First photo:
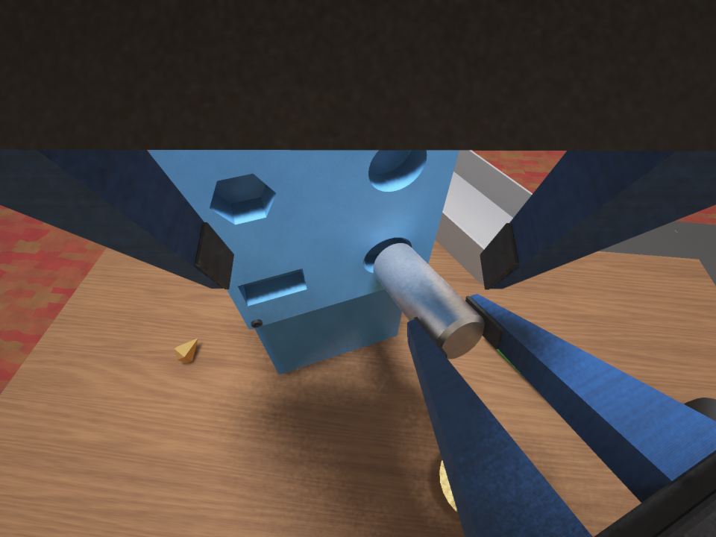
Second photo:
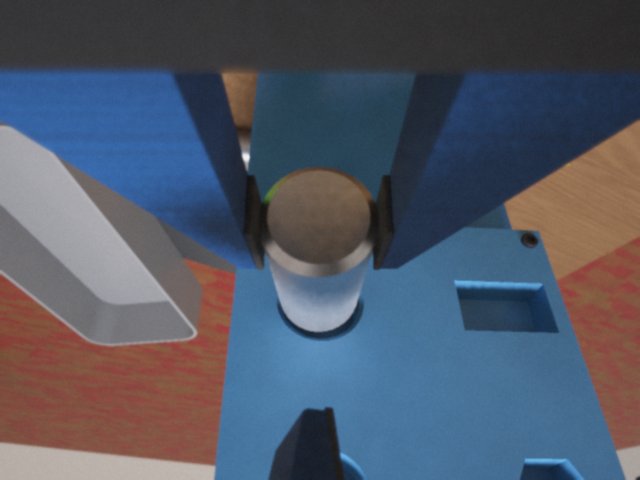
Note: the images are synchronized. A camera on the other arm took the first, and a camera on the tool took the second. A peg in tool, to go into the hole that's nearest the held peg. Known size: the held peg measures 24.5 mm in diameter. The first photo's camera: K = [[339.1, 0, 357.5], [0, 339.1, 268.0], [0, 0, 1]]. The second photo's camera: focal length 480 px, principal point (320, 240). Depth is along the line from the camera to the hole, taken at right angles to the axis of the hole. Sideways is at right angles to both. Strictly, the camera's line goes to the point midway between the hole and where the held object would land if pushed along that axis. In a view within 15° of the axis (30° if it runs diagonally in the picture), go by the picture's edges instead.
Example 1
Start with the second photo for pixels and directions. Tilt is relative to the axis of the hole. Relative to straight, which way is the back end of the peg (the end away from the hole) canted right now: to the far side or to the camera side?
Camera side

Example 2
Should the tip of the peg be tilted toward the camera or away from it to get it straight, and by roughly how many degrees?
Toward the camera, 15°

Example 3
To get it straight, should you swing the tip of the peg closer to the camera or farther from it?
closer

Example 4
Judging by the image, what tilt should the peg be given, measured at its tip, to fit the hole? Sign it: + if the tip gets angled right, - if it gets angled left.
-2°

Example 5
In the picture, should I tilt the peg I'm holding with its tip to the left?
Yes

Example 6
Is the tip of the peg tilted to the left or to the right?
The tip is tilted to the right.

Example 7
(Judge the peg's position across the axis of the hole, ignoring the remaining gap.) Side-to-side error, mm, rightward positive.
-0.9 mm

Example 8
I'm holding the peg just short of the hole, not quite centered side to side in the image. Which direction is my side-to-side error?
Leftward.

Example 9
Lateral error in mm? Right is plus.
-0.9 mm
